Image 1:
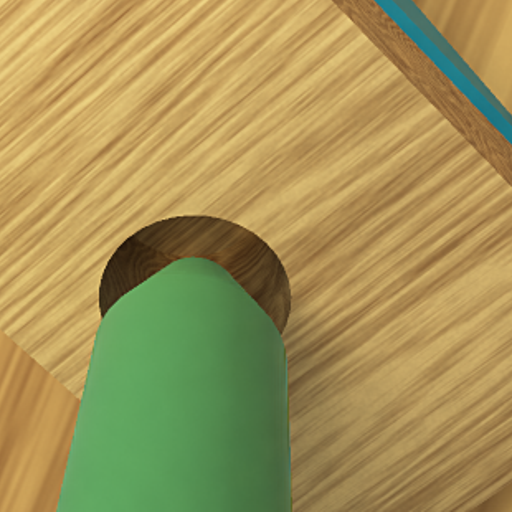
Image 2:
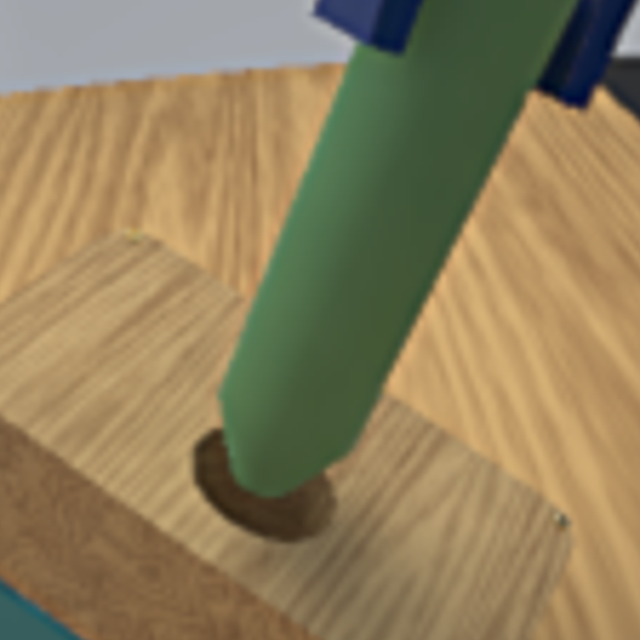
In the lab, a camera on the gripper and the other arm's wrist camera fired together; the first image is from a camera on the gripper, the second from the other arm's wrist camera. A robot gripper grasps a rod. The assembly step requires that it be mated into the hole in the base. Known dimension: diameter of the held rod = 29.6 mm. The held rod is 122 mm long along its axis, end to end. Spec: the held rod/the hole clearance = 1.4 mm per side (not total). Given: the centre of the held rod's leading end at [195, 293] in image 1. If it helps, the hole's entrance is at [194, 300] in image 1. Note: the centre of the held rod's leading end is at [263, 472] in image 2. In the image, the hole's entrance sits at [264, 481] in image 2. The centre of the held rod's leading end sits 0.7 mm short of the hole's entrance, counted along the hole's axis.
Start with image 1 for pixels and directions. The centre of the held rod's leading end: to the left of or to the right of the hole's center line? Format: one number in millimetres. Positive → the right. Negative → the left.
0.3

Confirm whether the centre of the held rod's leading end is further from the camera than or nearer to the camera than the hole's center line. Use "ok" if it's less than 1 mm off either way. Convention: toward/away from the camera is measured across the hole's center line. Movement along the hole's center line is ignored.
nearer
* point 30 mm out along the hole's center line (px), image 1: [200, 427]
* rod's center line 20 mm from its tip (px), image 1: [188, 371]
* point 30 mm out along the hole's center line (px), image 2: [322, 377]
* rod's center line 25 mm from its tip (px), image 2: [301, 385]
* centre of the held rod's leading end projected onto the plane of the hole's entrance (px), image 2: [262, 474]
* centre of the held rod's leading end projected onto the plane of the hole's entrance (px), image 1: [195, 290]

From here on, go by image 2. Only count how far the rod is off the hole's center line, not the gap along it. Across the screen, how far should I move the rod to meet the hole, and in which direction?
1.0 mm to the right

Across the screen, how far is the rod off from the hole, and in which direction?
1.0 mm to the left

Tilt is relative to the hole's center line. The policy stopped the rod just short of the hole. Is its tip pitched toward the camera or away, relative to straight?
Its tip is pitched away from the camera.

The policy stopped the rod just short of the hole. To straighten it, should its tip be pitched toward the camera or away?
Its tip should be pitched toward the camera.
